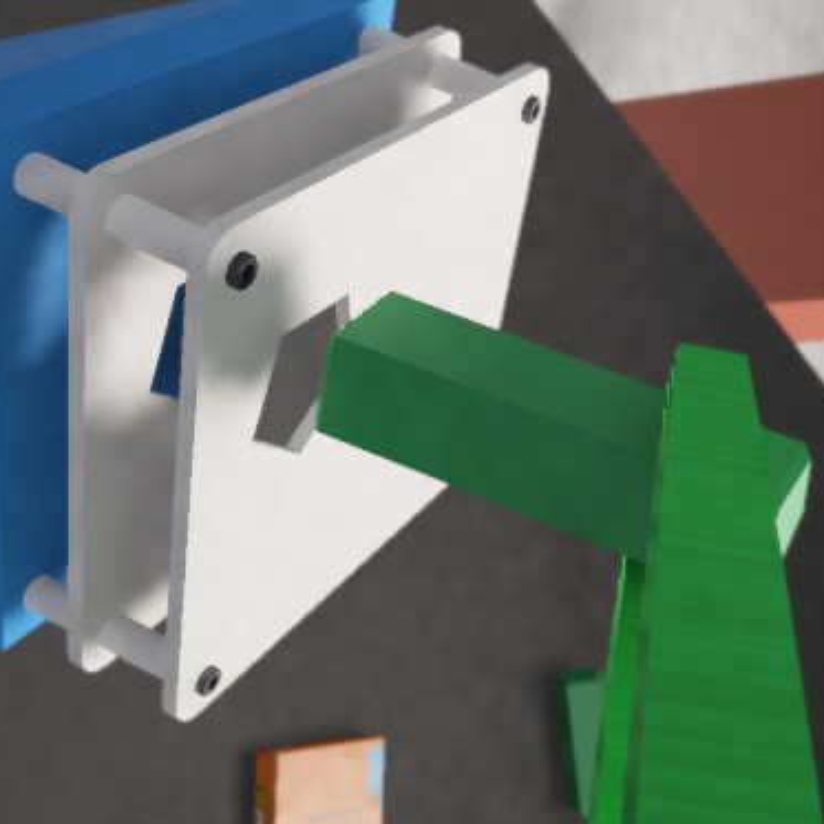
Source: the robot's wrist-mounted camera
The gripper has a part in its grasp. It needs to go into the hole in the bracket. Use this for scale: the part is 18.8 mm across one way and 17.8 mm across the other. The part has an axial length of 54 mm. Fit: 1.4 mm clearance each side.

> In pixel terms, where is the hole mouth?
x=308, y=379
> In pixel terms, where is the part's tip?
x=354, y=367
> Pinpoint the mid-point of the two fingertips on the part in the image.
x=682, y=446
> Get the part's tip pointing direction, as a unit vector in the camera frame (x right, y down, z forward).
[-0.91, -0.35, 0.22]
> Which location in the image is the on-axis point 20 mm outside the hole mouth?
x=450, y=445
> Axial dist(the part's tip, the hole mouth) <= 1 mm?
No
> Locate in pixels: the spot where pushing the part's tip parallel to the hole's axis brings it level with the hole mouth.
x=296, y=340
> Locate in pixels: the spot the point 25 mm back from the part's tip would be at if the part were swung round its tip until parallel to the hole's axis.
x=543, y=455
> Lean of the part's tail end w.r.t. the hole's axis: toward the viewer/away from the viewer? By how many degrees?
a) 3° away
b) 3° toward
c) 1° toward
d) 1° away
b
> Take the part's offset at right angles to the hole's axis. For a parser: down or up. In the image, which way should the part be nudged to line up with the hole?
down
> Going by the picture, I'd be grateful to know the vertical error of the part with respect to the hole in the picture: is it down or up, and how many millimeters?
Up, 3.6 mm
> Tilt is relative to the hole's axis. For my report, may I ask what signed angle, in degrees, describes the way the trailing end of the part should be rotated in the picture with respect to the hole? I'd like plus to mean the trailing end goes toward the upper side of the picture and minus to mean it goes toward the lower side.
-3°
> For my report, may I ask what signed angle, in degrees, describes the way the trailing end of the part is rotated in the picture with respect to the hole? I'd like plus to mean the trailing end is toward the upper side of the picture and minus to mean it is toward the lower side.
+3°
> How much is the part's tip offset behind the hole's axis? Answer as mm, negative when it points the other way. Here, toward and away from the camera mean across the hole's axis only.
-7.4
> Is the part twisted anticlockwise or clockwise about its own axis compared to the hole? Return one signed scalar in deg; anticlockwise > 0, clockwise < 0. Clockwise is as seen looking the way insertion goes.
+5
